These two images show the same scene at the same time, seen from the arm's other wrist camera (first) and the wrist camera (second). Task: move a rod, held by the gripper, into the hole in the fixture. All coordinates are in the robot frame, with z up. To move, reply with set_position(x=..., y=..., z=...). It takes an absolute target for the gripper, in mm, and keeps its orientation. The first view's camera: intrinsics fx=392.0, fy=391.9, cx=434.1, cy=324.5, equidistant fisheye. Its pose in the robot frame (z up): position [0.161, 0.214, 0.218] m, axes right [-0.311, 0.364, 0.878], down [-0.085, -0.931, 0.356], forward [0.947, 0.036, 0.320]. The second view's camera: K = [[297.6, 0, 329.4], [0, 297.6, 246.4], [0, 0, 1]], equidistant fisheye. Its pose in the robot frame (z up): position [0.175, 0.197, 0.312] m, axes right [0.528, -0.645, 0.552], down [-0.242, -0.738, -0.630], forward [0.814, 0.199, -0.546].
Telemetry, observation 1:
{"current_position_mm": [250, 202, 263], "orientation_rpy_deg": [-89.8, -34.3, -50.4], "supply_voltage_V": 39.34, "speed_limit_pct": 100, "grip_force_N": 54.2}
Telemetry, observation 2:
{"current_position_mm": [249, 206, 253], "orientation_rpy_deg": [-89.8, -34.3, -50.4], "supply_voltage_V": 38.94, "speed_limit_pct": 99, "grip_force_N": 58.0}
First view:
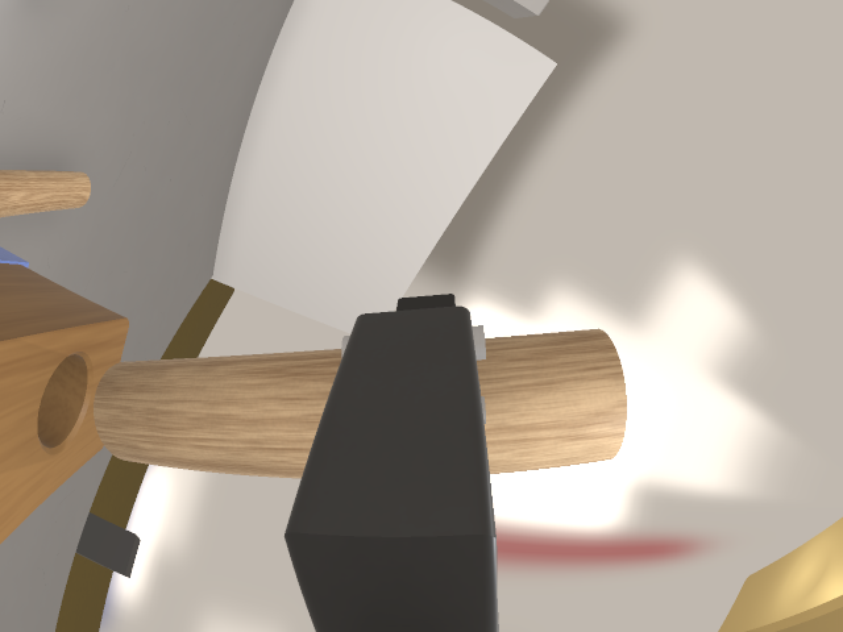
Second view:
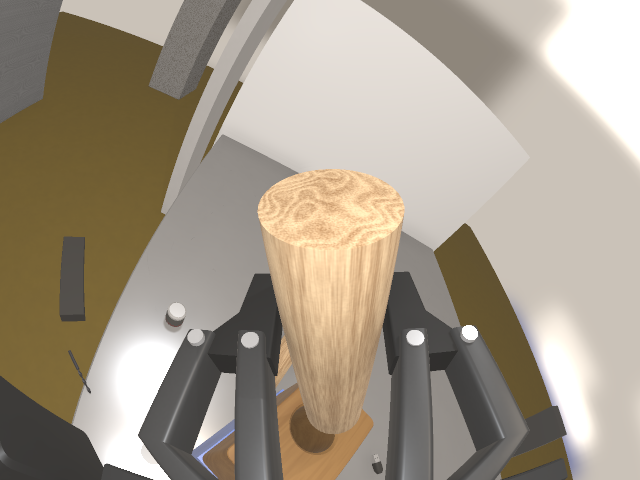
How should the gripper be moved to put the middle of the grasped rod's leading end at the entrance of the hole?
set_position(x=244, y=200, z=231)
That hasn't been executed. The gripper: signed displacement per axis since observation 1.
[-1, 4, -10]
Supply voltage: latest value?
38.94 V
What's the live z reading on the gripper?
253 mm
